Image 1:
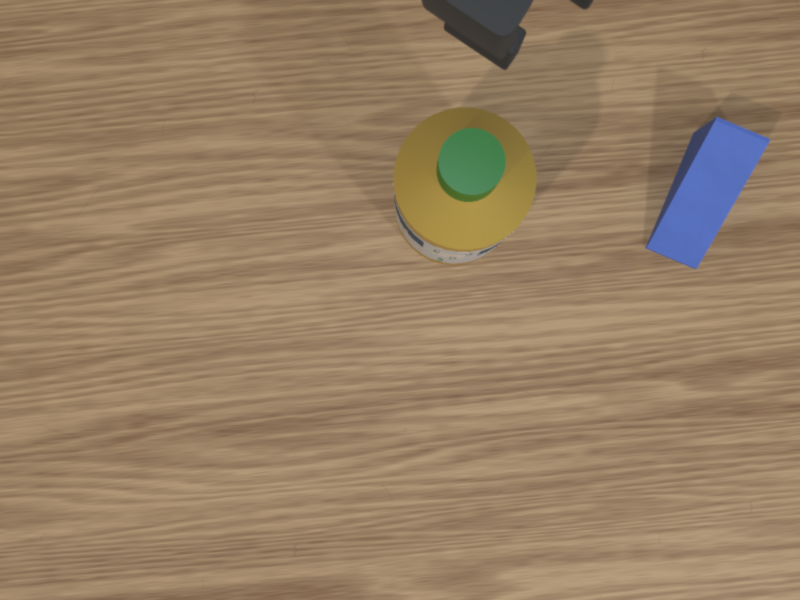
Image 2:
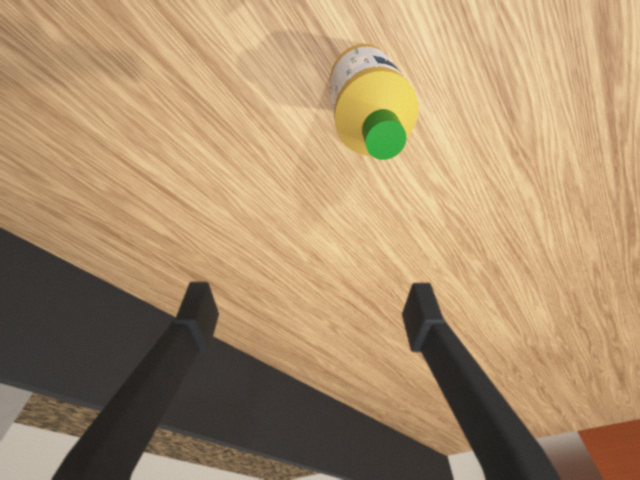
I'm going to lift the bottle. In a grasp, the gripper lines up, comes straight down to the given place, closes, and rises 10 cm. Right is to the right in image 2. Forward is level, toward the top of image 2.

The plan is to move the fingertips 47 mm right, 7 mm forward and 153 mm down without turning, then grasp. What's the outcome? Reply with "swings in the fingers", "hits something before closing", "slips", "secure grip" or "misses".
secure grip

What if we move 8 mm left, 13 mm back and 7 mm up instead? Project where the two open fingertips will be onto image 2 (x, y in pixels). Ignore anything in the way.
(199, 331) and (385, 331)

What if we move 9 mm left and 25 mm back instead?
(208, 332) and (377, 332)

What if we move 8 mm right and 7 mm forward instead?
(232, 288) and (430, 288)

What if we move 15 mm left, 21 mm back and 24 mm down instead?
(207, 285) and (359, 286)

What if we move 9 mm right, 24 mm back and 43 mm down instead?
(259, 263) and (397, 264)

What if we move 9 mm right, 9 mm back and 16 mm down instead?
(246, 281) and (413, 281)

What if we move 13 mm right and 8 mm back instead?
(250, 310) and (433, 310)

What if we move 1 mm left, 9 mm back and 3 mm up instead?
(215, 317) and (400, 317)
